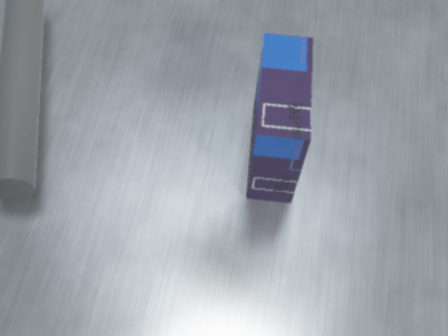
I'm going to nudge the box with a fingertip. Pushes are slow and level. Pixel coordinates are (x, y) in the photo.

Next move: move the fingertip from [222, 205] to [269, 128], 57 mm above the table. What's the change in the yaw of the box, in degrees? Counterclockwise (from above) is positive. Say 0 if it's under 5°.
0
